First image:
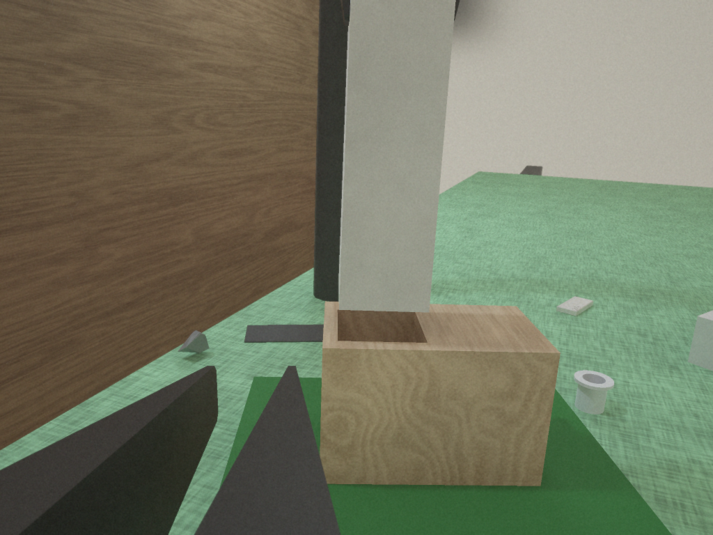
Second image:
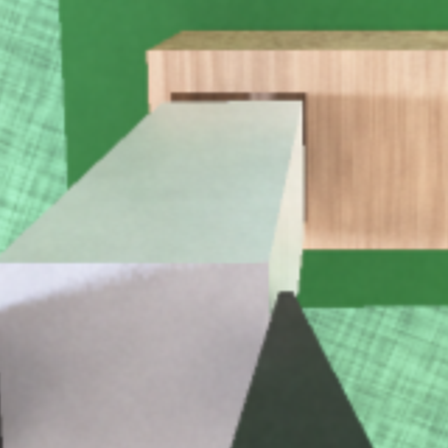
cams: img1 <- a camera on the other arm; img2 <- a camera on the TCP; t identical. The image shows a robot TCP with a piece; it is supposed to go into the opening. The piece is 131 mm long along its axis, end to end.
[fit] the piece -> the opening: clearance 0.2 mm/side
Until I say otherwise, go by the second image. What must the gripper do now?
It's lined up and straight, so guide it straight in.
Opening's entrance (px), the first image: (379, 325)
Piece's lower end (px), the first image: (380, 296)
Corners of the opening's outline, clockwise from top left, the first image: (337, 309), (415, 311), (427, 342), (337, 340)
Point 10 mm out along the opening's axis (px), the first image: (380, 304)
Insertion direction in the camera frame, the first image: [-0.04, 0.96, 0.27]
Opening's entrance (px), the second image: (239, 158)
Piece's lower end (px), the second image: (234, 169)
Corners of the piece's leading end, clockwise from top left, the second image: (162, 101), (302, 101), (303, 236), (166, 236)
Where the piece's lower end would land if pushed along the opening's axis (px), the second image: (239, 158)
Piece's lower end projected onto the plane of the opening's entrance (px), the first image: (379, 325)
